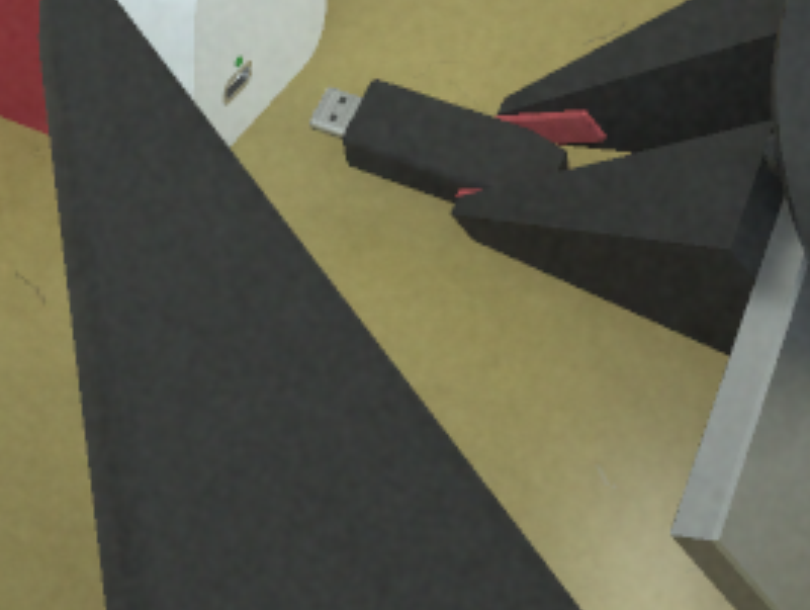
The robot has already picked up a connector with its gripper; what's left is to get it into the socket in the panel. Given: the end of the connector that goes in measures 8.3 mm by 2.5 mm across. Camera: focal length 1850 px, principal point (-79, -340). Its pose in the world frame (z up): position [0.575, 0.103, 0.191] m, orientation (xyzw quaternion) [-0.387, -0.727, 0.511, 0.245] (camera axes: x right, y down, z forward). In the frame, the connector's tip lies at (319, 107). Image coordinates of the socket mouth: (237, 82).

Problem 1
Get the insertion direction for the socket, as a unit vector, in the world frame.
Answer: [-0.01, -1.00, 0.00]
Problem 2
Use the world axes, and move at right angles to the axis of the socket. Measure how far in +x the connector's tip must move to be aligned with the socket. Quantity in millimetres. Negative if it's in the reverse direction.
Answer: 0.0
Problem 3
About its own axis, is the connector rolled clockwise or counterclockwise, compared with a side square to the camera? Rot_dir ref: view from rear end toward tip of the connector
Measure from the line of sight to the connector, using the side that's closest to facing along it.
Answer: clockwise
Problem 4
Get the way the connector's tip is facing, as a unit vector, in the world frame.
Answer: [-0.01, -1.00, 0.00]
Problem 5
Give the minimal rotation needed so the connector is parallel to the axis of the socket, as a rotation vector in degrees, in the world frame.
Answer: [0, 0, 0]
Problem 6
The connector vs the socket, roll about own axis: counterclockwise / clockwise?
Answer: counterclockwise
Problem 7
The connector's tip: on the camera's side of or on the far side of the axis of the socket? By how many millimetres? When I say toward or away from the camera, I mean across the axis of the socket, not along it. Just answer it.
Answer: camera's side, 0.4 mm
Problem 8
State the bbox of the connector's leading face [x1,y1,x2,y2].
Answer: [308, 86, 330, 128]
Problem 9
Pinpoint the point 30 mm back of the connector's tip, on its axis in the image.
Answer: (500, 169)
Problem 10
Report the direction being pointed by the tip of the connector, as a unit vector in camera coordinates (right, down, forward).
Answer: [-0.81, -0.18, 0.56]
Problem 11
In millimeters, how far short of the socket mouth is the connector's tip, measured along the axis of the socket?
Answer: 14.8 mm
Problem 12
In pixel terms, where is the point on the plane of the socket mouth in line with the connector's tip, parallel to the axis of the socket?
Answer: (237, 79)
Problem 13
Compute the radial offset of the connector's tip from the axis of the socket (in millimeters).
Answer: 0.6 mm
